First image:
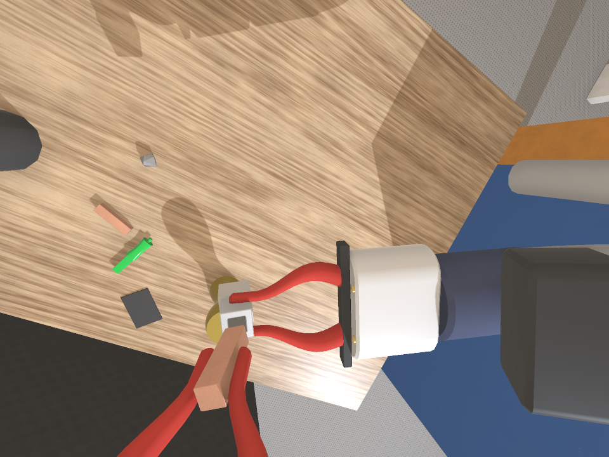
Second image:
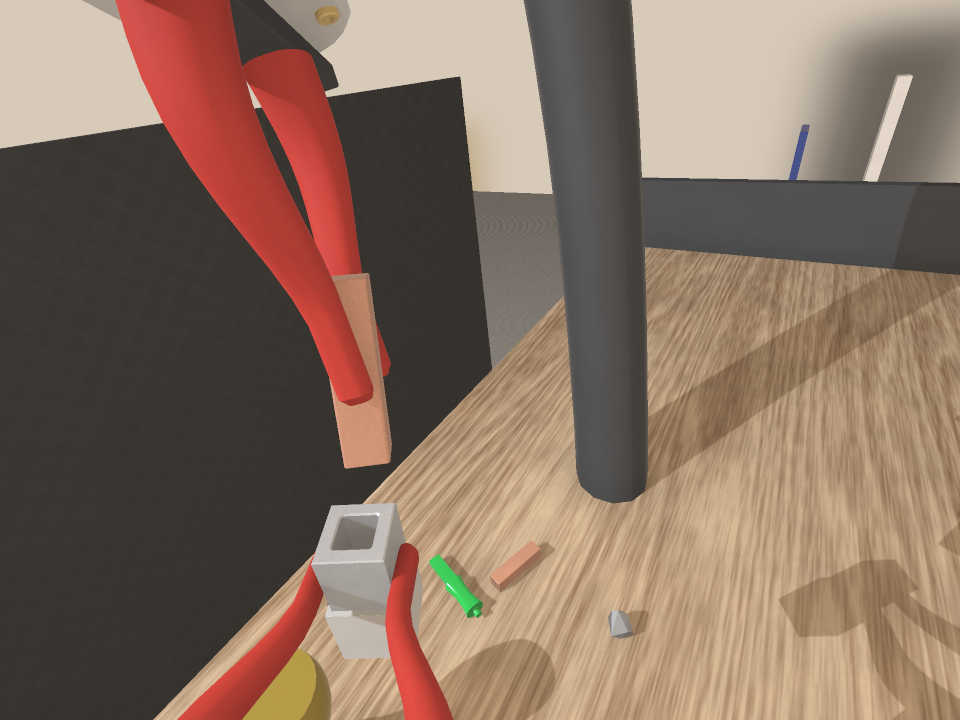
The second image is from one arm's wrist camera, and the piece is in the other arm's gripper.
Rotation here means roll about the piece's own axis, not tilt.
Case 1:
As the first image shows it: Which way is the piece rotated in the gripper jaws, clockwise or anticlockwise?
Anticlockwise
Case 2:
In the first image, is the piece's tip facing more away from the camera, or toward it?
Away
